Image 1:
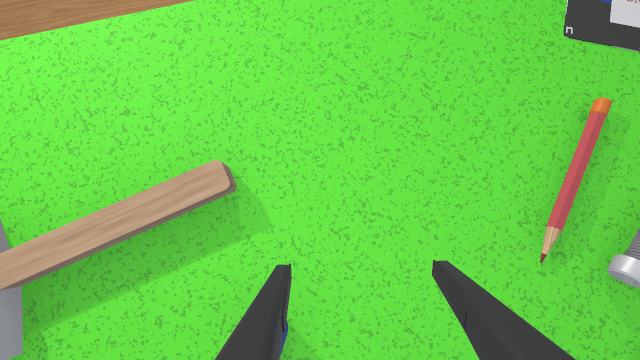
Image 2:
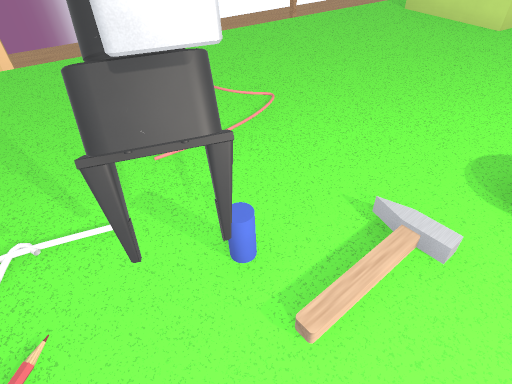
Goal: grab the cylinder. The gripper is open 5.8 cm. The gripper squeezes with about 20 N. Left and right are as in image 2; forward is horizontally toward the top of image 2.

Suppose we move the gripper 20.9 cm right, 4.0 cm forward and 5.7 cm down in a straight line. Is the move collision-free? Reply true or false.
false
